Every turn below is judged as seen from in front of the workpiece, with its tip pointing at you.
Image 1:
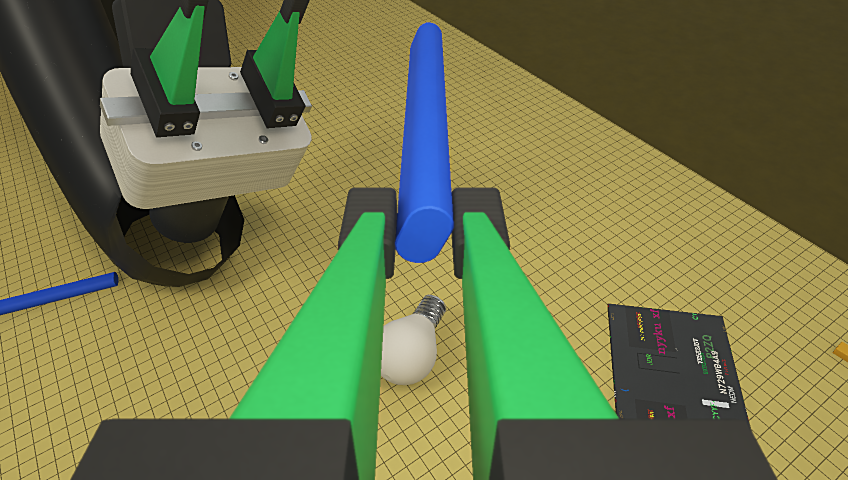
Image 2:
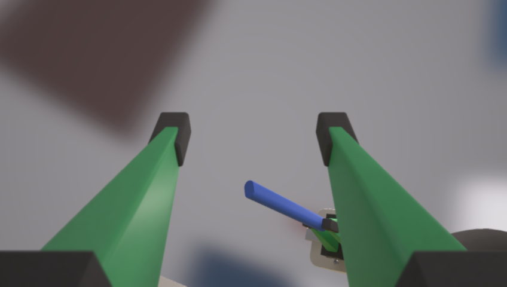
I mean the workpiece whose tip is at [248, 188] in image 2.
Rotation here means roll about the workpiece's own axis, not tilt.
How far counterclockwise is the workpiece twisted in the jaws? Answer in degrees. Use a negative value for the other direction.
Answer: 24

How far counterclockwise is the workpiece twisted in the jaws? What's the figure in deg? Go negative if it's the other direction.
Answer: 24
